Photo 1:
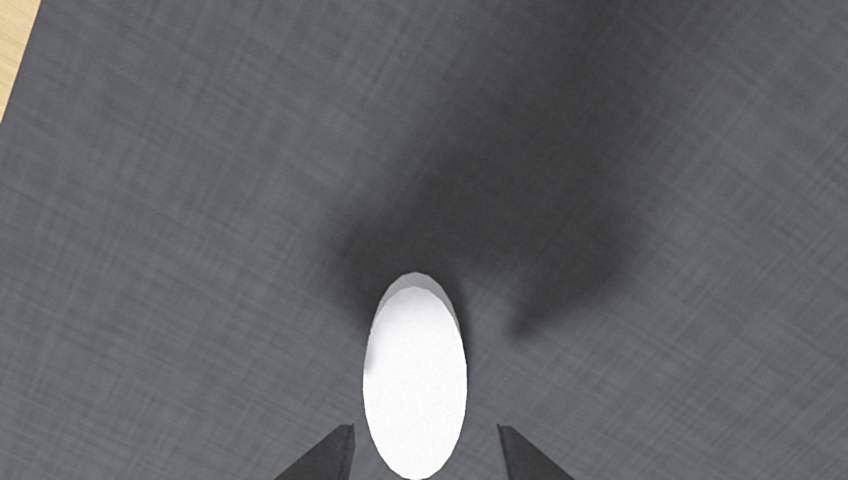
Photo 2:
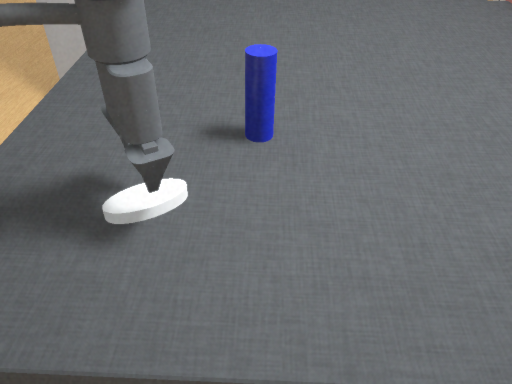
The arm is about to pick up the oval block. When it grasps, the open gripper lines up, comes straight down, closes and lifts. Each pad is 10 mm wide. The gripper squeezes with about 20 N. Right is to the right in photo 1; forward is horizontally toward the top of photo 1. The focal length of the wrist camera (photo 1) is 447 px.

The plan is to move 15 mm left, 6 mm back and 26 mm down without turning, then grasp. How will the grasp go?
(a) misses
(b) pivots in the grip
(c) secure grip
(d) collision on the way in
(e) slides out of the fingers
d

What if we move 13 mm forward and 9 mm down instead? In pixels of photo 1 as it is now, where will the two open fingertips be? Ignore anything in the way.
(357, 384) and (493, 385)
